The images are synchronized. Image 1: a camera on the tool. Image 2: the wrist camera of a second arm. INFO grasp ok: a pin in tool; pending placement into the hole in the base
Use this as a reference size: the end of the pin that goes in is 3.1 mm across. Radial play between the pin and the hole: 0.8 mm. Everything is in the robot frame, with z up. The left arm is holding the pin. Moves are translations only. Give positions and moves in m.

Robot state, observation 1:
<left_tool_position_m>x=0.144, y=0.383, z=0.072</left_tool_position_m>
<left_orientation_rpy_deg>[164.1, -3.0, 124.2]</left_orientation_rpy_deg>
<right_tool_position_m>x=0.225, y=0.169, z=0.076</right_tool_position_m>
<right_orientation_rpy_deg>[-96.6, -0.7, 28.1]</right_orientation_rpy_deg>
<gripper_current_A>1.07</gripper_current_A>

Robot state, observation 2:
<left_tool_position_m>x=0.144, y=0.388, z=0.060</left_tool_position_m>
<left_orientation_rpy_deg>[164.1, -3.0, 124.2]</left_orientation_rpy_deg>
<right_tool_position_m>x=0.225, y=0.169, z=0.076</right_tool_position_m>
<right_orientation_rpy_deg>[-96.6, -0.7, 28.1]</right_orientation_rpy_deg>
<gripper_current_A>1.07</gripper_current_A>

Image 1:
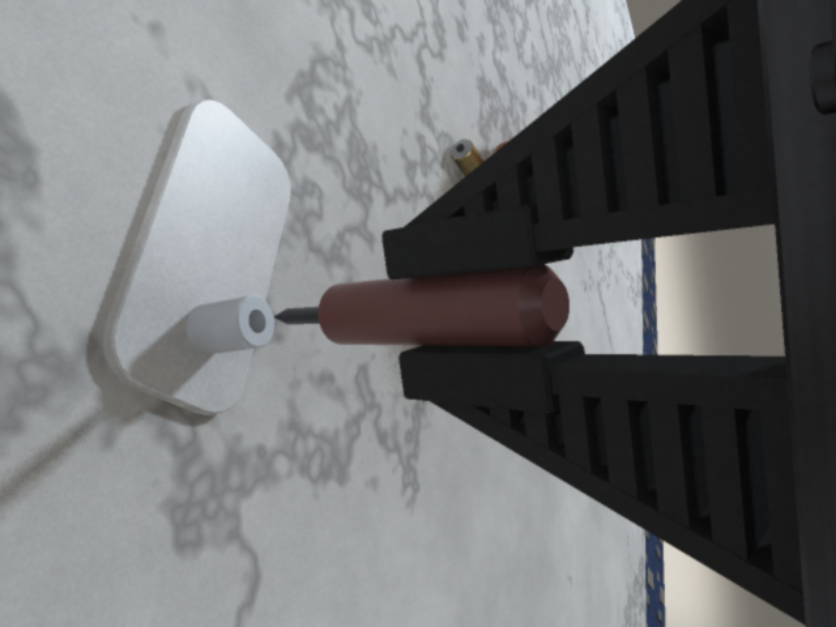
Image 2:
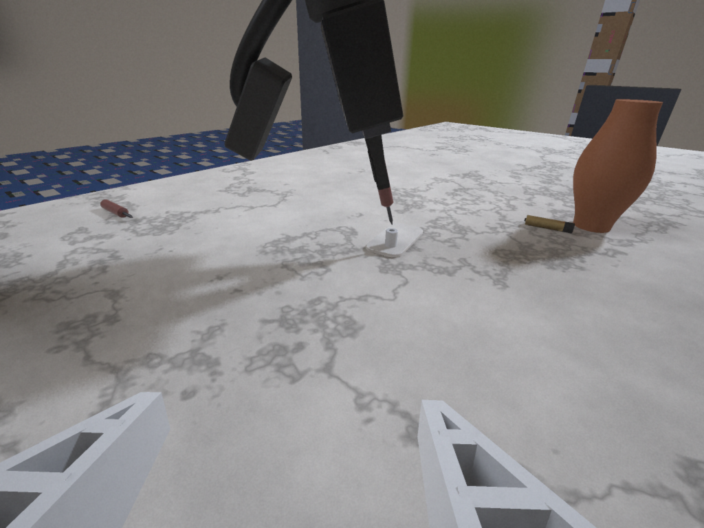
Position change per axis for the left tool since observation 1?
x=0.000, y=0.005, z=-0.012
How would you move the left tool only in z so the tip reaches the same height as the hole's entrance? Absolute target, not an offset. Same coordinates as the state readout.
x=0.144, y=0.388, z=0.055
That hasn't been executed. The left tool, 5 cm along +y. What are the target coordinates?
x=0.144, y=0.438, z=0.060
